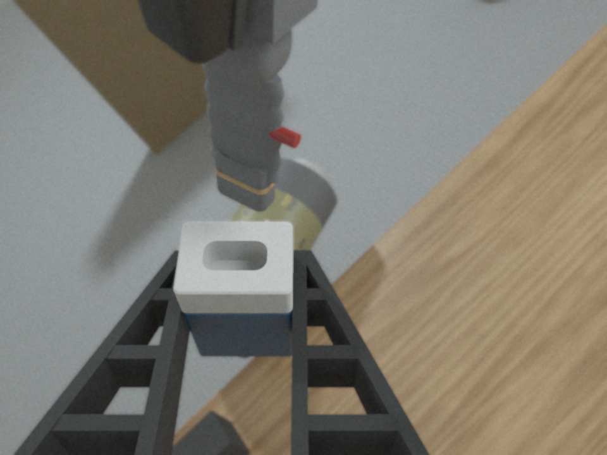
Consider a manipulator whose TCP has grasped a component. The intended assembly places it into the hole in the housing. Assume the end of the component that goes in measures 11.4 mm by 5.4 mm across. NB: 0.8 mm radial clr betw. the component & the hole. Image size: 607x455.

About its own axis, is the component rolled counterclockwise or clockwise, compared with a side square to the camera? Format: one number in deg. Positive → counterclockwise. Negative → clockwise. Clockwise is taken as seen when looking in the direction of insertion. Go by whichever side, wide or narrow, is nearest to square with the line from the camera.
-36
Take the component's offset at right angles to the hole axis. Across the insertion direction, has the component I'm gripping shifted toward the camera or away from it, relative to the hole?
It has shifted away from the camera.
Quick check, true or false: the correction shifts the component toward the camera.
True
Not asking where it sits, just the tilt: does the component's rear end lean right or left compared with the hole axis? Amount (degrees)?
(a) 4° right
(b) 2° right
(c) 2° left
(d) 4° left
a
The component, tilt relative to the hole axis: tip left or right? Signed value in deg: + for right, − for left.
-4
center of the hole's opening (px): (235, 255)
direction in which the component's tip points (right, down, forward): [-0.06, 0.64, 0.77]
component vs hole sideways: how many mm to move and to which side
4.0 mm, left
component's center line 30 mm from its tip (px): (242, 58)
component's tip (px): (245, 194)
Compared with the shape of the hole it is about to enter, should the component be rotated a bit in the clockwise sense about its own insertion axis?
No
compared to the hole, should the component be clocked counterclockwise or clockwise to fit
counterclockwise
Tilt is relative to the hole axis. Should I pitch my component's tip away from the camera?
Yes.
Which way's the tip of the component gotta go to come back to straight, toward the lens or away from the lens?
Away
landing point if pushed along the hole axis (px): (249, 224)
